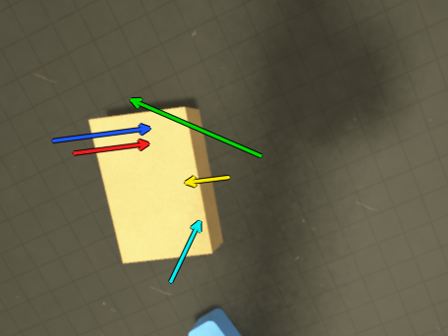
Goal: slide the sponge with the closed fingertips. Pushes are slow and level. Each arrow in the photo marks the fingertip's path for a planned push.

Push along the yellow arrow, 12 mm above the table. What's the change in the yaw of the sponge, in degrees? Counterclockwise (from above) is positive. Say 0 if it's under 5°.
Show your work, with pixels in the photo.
The push goes from (228, 177) to (186, 182).
In the photo, it goes mostly left.
The center of mass is at (161, 185).
The push's line passes through the center of mass.
Pushing left, through the center of mass, slides it with almost no turn.
Answer: 0
